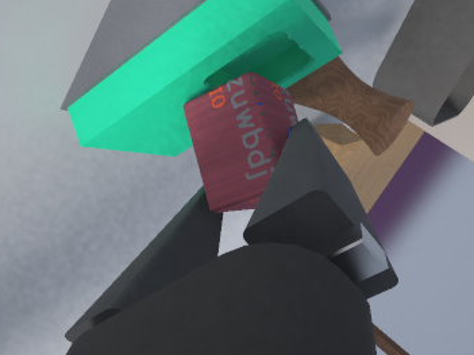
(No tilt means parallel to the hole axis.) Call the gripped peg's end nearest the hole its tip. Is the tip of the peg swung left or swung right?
It's swung right.
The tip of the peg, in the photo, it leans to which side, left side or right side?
right
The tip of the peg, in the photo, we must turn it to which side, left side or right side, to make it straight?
left
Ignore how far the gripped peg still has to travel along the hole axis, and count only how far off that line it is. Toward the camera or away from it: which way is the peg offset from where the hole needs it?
Away
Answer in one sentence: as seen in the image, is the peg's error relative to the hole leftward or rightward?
Its error is leftward.
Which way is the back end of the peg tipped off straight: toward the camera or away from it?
The back end is tipped away from the camera.
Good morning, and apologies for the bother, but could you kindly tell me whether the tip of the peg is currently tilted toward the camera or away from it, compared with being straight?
Toward
